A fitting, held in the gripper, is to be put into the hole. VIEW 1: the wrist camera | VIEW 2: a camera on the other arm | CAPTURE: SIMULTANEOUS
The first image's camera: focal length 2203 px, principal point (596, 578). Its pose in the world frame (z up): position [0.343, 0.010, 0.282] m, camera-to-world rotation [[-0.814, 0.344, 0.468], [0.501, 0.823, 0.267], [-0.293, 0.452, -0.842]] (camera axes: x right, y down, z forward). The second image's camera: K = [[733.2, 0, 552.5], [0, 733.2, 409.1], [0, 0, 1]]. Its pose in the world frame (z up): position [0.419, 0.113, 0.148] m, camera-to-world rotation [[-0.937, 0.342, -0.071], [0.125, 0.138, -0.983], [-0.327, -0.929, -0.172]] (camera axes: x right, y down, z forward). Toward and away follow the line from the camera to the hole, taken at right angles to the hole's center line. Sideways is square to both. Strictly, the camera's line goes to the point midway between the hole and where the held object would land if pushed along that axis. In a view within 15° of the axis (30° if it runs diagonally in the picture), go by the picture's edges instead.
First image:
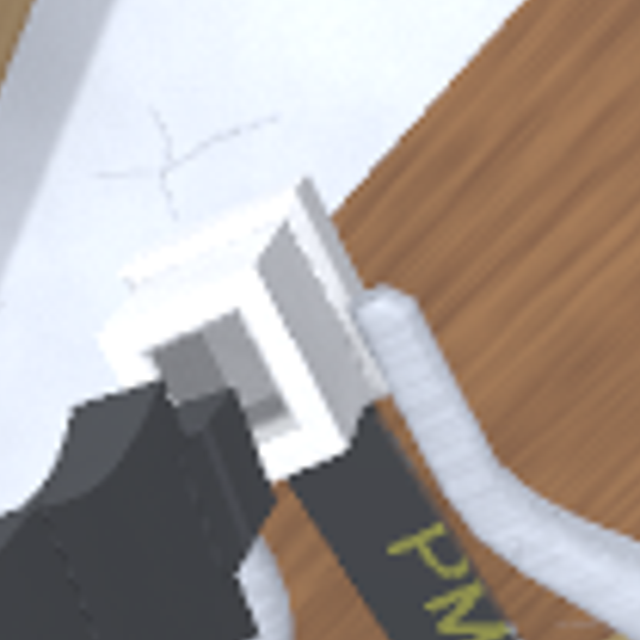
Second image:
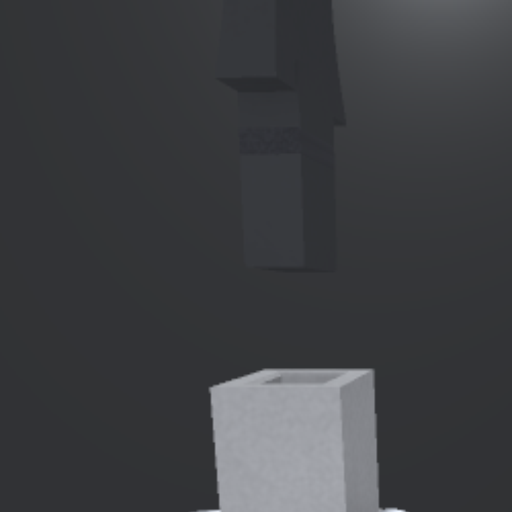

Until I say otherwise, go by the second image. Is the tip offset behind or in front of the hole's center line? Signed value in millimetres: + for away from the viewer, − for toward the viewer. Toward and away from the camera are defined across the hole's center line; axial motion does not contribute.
-1.7

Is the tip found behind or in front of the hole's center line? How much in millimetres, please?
in front, 1.7 mm

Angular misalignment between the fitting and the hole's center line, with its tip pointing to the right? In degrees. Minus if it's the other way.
-1

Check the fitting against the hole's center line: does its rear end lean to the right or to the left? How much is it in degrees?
right, 1°

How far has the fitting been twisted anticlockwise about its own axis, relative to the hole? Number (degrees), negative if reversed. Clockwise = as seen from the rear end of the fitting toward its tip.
-7

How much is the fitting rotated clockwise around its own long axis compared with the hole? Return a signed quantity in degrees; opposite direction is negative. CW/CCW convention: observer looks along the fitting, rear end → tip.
7
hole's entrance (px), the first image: (222, 393)
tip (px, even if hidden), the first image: (214, 456)
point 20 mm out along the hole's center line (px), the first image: (176, 474)
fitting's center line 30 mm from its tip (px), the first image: (123, 585)
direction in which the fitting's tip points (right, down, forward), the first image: [0.01, -0.30, 0.95]
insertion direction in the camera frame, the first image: [-0.01, -0.34, 0.94]
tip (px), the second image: (293, 269)
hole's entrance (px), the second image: (299, 377)
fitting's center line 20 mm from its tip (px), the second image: (286, 73)
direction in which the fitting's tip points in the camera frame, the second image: [-0.01, 0.99, 0.12]
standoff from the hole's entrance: 11.8 mm
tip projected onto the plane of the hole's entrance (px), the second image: (299, 379)
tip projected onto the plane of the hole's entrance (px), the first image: (239, 409)

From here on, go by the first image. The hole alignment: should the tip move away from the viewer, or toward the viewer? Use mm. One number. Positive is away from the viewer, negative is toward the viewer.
-0.5
